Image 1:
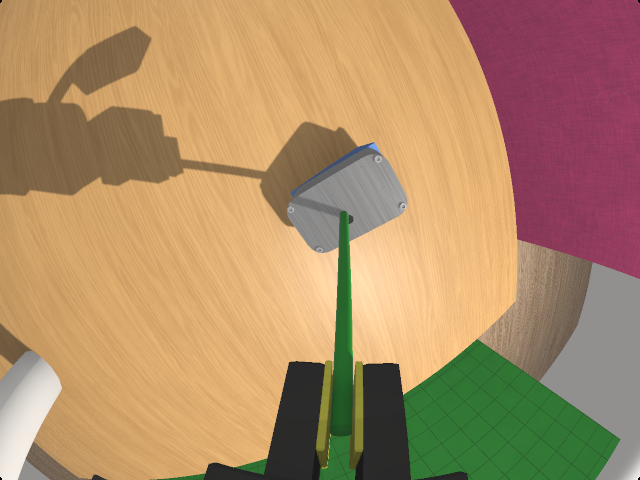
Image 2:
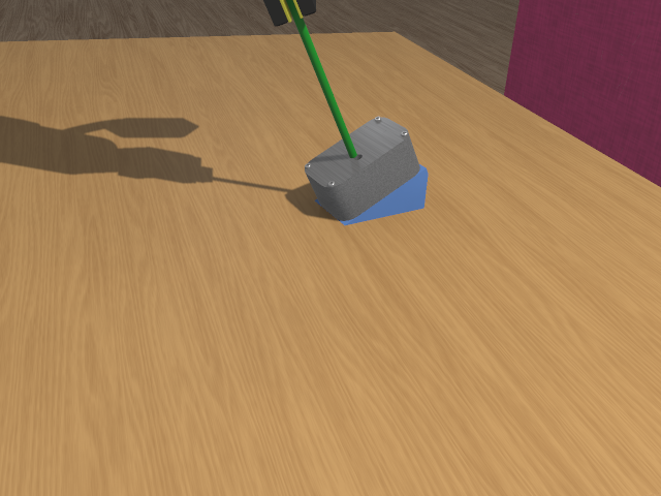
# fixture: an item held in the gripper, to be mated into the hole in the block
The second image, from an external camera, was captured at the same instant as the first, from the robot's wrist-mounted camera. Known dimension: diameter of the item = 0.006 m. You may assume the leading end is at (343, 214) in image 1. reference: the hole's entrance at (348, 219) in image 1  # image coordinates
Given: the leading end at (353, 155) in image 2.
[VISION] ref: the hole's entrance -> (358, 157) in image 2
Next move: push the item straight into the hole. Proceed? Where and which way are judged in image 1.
Not yet. Tilt the item's tail end 2.4° towards the camera, pivoting on its leading end. Move the item 3.4 mm right and 3.6 mm away from the camera. Then guide it straight in.
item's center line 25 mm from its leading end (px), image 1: (344, 231)
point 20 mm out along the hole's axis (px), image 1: (349, 231)
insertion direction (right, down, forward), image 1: [0.09, -0.46, 0.88]
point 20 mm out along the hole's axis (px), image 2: (349, 136)
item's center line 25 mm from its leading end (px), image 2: (342, 129)
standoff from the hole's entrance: 0.3 mm
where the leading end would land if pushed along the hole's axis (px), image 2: (353, 155)
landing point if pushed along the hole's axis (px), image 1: (343, 214)
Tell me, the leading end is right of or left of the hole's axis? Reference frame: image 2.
left
